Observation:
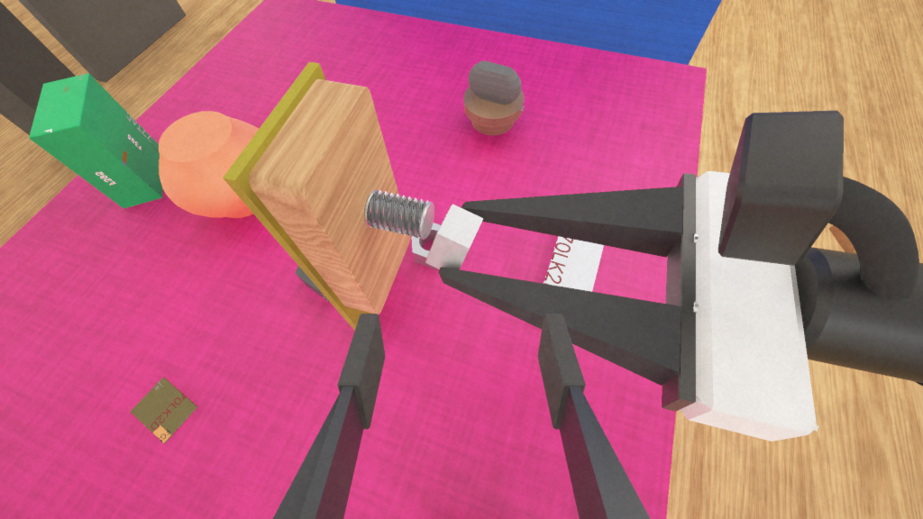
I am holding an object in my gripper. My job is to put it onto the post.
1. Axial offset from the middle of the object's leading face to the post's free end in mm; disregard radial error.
5.4 mm

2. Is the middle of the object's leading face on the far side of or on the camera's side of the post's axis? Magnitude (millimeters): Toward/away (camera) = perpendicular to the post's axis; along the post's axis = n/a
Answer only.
7.1 mm to the far side

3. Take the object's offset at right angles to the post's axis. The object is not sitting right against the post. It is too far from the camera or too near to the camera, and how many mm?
Too far from the camera, by 7.1 mm.

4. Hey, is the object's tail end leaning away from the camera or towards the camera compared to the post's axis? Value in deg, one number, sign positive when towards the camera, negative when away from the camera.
-8

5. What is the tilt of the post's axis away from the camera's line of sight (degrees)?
75

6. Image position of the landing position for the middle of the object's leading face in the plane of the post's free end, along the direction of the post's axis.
(430,231)

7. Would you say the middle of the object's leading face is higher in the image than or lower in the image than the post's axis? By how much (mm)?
5.1 mm lower

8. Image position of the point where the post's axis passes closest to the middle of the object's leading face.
(439,223)

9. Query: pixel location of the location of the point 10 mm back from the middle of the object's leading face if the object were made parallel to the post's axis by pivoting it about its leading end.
(458,237)

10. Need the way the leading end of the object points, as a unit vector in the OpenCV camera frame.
[-0.91, -0.42, 0.00]

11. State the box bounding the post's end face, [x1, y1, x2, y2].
[422, 203, 434, 238]

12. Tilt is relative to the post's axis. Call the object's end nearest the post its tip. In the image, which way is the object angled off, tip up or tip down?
Tip up

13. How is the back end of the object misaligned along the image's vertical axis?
Tilted down

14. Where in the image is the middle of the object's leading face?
(440,233)

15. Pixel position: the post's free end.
(428,220)

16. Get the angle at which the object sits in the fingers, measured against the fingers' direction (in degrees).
20
